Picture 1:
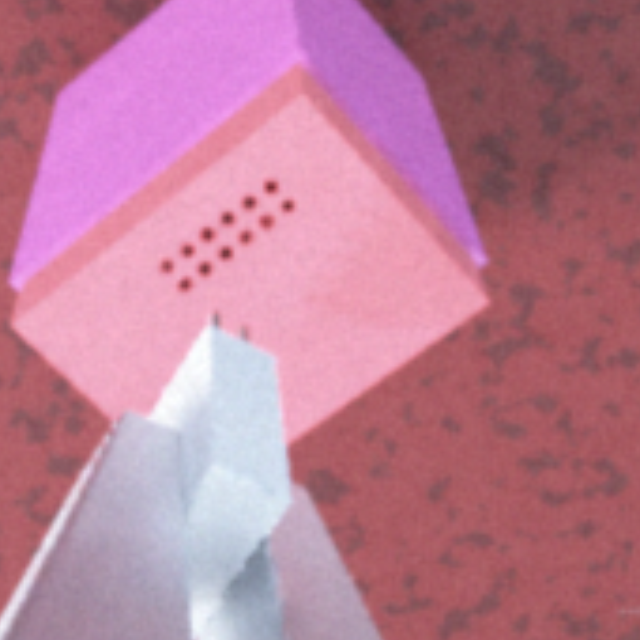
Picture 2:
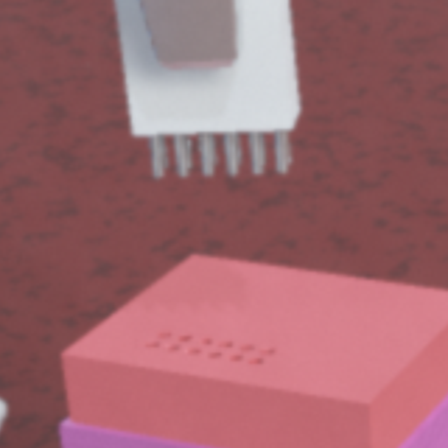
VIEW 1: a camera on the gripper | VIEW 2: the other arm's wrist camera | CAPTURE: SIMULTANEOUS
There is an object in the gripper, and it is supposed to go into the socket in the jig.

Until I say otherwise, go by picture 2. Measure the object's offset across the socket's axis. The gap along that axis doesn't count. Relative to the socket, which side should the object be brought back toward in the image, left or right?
Left

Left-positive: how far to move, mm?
4 mm

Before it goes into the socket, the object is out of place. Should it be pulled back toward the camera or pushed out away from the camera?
Pushed out

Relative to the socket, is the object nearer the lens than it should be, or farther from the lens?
Nearer

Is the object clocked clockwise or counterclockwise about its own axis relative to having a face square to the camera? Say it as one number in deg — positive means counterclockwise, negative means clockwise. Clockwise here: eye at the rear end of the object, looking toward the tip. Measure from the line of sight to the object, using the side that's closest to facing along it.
-11.1

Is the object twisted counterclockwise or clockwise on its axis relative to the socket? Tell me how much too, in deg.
counterclockwise, 20.2°

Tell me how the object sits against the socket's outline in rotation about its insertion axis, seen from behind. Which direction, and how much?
Counterclockwise, 20.2 degrees
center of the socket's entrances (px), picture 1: [227, 236]
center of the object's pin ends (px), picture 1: [191, 383]
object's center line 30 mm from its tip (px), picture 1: [193, 558]
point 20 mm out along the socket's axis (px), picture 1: [228, 316]
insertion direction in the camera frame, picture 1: [0.01, -0.45, 0.90]
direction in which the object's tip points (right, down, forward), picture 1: [-0.01, -0.43, 0.90]
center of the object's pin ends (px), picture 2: [222, 168]
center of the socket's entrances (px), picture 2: [209, 347]
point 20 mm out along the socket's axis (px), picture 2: [196, 222]
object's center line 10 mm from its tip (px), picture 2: [215, 101]
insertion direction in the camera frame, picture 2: [0.01, 0.90, 0.43]
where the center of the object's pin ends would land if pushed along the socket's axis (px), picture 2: [240, 353]
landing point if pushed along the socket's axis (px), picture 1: [195, 259]
